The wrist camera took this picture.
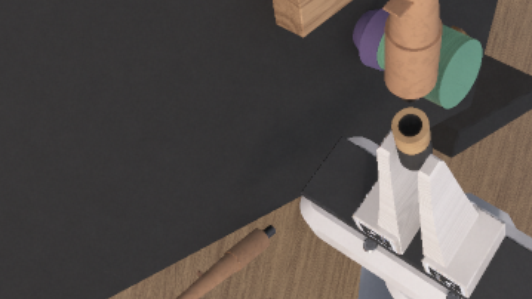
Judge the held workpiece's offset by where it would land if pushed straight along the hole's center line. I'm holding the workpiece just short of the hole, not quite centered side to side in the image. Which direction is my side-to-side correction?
Leftward.

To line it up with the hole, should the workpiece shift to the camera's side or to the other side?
the camera's side

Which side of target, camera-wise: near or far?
Far.

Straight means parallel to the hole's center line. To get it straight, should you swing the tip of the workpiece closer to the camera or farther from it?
farther

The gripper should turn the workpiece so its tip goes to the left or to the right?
So the tip goes to the right.

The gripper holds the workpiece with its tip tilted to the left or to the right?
The tip is tilted to the left.
